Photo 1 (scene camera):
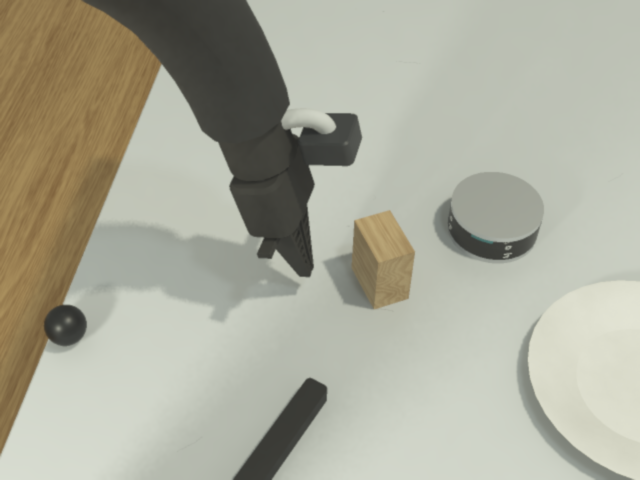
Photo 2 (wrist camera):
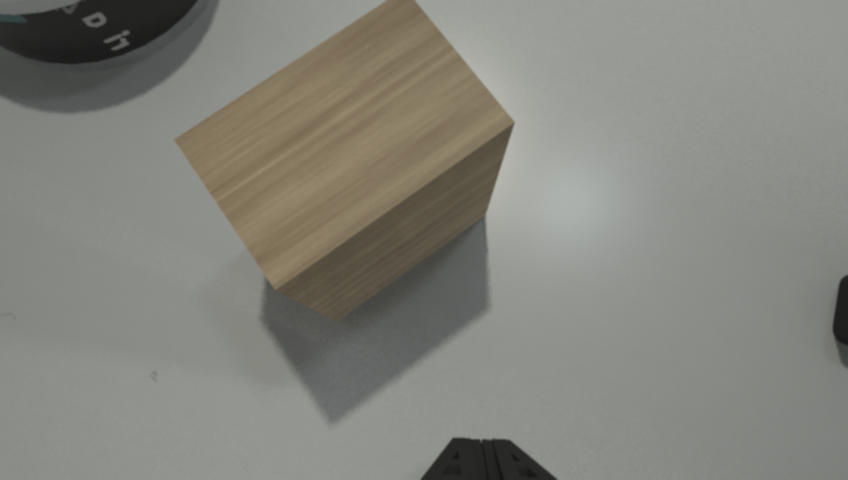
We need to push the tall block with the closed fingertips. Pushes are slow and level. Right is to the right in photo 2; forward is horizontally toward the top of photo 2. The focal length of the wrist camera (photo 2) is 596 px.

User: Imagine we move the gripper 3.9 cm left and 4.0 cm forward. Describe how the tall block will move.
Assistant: It slides, and turns clockwise by about 20° (seen from above).

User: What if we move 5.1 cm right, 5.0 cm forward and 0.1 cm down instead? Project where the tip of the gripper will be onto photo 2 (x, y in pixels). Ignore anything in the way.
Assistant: (694, 236)
